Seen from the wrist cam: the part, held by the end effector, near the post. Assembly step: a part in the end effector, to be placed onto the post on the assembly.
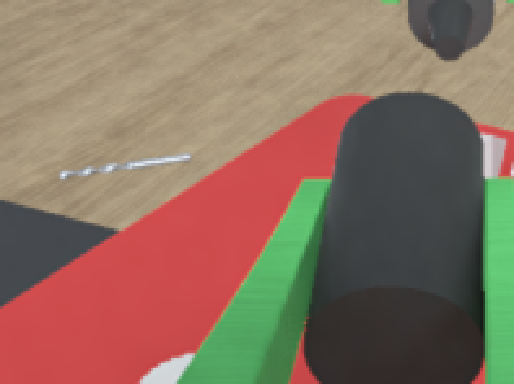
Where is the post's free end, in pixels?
[449, 48]
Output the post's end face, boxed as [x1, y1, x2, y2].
[434, 35, 464, 61]
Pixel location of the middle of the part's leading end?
[411, 150]
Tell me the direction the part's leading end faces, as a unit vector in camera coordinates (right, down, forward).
[-0.01, -0.56, 0.83]
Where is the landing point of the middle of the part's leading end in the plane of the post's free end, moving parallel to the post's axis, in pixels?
[420, 49]
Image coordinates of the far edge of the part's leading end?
[408, 205]
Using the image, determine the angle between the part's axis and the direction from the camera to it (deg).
38 deg
